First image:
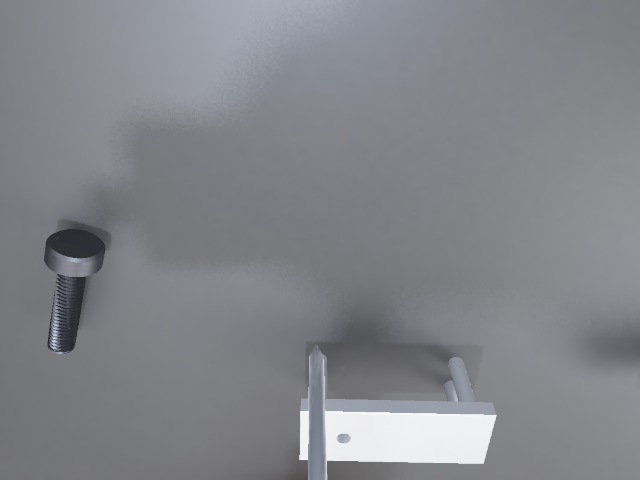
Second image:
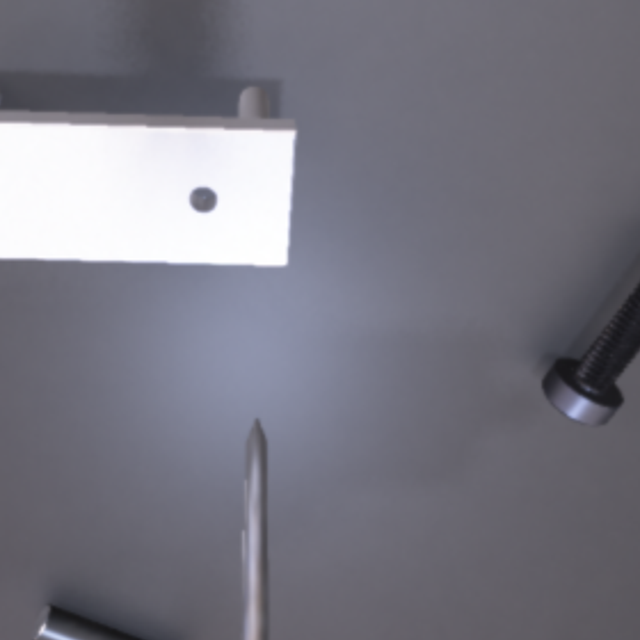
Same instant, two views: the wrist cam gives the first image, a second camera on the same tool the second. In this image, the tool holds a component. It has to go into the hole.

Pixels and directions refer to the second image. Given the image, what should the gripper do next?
Swing the component's back end 7° toward the camera, pivoting on its tip. Move the component 9.5 mm left and 38.4 mm toward the camera. Then push it straight in.
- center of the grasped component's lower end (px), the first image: (316, 345)
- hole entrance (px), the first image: (343, 438)
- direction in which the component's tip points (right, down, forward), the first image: [-0.01, -0.41, 0.91]
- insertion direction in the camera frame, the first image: [0.00, -0.51, 0.86]
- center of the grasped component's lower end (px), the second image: (257, 418)
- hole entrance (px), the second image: (203, 200)
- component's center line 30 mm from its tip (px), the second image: (255, 575)
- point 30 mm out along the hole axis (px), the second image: (190, 316)
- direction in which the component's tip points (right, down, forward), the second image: [0.01, -0.70, 0.71]
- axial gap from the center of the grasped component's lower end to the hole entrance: 3.6 mm
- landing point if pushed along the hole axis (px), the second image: (256, 405)
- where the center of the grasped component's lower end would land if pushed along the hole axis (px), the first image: (316, 335)

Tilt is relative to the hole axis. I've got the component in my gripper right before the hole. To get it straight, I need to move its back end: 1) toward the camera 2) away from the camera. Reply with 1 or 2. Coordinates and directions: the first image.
2

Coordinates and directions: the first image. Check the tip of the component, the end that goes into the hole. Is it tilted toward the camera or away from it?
Away from it
